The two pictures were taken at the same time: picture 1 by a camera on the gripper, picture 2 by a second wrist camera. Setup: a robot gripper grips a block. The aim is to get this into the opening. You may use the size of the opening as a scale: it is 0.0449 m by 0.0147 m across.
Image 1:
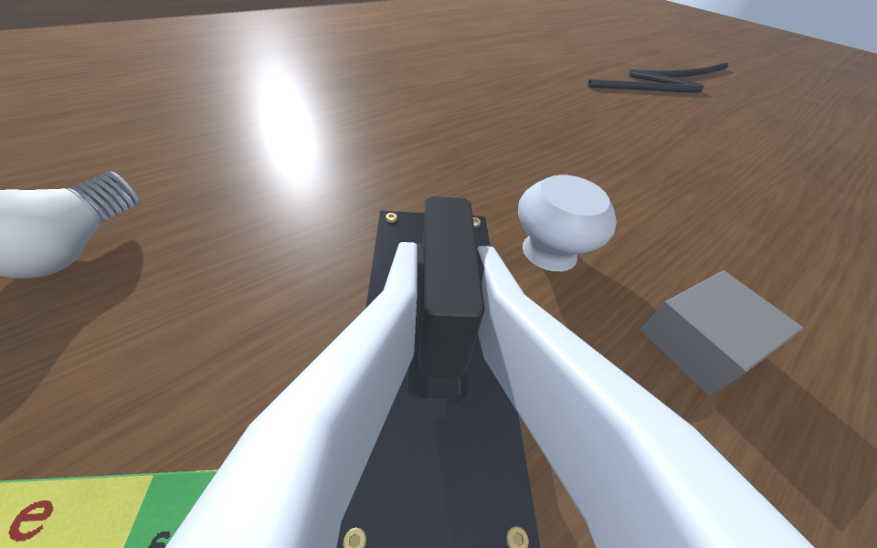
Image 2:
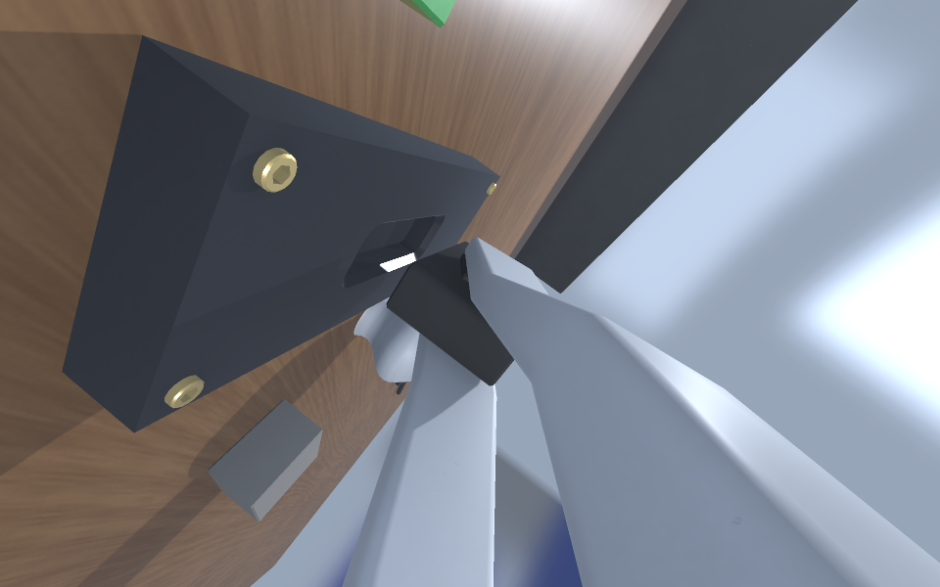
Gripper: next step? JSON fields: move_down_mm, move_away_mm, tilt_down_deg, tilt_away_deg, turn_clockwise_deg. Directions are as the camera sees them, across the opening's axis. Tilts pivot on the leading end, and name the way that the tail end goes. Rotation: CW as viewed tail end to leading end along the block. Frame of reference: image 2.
{"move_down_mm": -0.2, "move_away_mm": -0.3, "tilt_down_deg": 0, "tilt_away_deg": 0, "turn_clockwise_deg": 0}
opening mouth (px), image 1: [437, 332]
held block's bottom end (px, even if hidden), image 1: [440, 314]
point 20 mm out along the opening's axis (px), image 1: [442, 296]
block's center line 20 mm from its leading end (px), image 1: [447, 272]
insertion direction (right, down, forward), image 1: [-0.08, 0.67, 0.74]
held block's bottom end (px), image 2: [431, 268]
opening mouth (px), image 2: [402, 245]
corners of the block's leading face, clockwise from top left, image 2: [410, 262], [465, 241], [445, 271], [384, 306]
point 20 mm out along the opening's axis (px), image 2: [460, 288]
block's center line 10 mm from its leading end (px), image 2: [460, 290]
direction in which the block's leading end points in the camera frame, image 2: [-0.80, -0.60, 0.08]
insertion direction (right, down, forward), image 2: [-0.80, -0.59, 0.08]
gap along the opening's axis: 10.2 mm
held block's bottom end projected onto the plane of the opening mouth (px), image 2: [402, 246]
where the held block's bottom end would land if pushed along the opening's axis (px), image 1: [438, 332]
